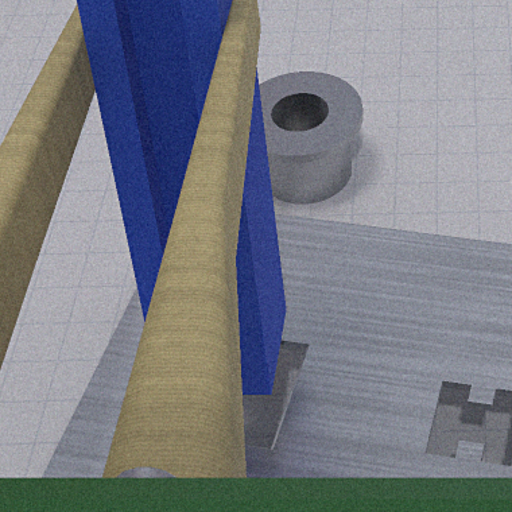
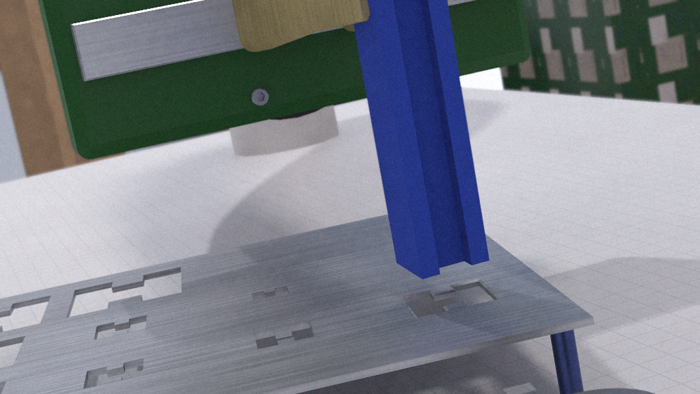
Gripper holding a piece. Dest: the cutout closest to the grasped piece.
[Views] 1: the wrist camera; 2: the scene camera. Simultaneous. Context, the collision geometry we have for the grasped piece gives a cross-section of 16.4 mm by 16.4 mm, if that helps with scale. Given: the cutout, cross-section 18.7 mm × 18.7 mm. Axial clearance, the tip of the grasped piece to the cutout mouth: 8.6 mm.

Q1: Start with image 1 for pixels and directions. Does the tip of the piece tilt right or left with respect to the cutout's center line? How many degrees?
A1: Left, 1°

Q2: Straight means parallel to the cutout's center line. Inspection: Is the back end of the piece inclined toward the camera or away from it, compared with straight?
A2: The back end is inclined 2° away from the camera.

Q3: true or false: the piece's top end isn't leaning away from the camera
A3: false

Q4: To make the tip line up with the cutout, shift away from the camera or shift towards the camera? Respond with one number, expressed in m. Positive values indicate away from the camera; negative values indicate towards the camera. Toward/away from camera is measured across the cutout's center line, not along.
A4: 0.0000

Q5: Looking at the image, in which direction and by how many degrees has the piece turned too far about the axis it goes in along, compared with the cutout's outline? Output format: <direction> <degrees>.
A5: counterclockwise 10

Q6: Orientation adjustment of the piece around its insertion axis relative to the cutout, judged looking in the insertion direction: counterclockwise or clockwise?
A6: clockwise

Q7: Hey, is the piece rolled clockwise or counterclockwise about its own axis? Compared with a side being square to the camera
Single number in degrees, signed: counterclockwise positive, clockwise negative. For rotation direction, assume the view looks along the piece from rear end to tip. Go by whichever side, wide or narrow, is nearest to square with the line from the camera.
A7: -17

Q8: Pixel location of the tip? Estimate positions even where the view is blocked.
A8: x=225, y=350

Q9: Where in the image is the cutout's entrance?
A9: x=231, y=386

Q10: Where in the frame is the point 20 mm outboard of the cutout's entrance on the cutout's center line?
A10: x=214, y=302

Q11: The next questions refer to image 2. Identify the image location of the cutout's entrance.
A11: x=449, y=297

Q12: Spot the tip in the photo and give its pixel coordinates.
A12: x=442, y=261

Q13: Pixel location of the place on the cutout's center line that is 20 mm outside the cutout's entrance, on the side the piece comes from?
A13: x=433, y=213

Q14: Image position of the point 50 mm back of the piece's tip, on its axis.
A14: x=405, y=46

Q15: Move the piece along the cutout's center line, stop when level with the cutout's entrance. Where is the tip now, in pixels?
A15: x=448, y=297

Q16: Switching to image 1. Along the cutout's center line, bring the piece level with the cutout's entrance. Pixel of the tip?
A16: x=232, y=385
